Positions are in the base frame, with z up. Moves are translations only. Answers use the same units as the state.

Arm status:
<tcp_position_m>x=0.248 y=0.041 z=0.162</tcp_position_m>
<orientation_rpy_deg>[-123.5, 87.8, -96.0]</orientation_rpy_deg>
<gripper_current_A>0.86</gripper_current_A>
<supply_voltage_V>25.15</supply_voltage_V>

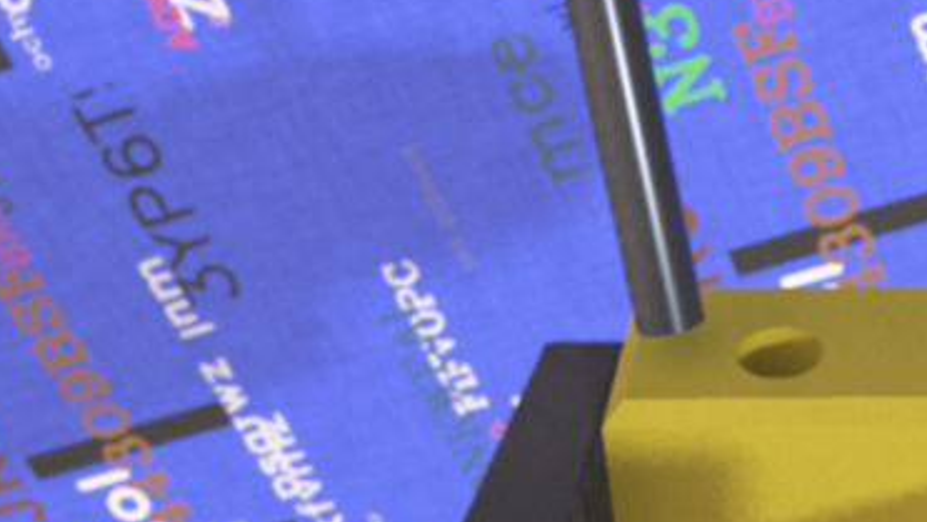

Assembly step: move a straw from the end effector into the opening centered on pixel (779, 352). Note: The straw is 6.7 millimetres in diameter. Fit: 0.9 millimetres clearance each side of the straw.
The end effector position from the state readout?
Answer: x=0.248 y=0.041 z=0.162
